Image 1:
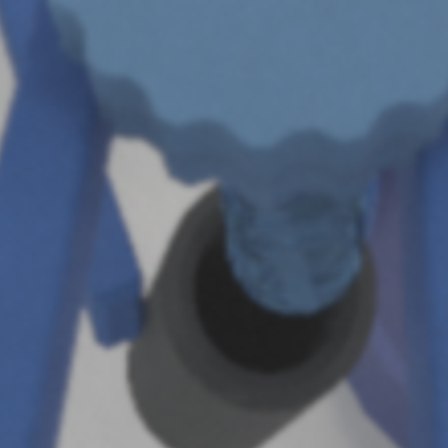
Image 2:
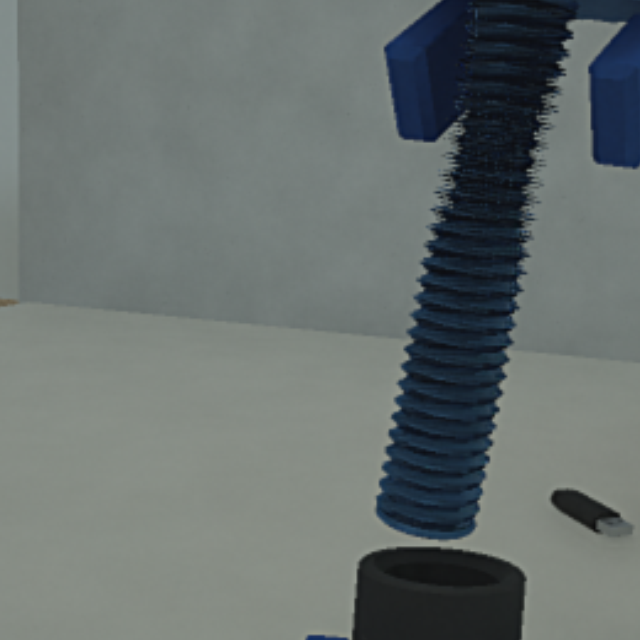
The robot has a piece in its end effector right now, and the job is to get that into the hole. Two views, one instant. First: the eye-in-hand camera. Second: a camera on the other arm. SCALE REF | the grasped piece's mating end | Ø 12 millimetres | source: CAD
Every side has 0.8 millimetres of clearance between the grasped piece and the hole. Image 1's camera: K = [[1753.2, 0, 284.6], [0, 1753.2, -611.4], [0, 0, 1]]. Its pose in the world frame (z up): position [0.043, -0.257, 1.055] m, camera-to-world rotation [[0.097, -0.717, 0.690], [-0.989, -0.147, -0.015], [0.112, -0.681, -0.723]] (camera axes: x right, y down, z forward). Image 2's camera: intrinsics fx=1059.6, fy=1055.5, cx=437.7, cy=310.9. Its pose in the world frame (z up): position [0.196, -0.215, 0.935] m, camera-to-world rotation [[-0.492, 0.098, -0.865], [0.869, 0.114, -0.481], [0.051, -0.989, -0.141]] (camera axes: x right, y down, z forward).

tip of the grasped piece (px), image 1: (296, 240)
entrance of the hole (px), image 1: (270, 285)
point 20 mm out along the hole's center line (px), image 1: (301, 242)
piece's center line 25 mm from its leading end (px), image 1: (293, 145)
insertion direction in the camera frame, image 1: [-0.13, 0.58, 0.80]
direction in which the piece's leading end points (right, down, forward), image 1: [0.01, 0.66, 0.75]
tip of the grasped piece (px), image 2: (424, 520)
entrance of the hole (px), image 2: (442, 566)
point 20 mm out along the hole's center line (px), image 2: (456, 395)
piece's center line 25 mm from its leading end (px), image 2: (465, 308)
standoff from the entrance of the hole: 6 mm
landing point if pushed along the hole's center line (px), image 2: (420, 569)
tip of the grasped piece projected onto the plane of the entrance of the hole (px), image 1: (287, 252)
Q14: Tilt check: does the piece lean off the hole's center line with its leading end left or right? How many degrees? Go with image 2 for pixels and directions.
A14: 6° left
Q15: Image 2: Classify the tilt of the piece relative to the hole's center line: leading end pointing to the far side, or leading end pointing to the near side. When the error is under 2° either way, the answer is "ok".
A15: far side
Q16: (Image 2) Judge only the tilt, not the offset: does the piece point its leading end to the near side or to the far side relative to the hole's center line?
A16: far side
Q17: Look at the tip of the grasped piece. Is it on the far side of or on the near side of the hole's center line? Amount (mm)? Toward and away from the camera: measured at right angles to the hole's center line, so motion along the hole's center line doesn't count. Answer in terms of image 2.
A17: 2 mm to the near side
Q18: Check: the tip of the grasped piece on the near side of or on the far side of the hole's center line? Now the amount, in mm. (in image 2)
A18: 2 mm to the near side
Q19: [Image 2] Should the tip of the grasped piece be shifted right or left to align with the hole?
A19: right
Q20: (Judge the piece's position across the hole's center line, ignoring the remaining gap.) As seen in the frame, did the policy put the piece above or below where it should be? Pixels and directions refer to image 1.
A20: Above
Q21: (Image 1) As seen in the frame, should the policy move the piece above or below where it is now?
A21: Below
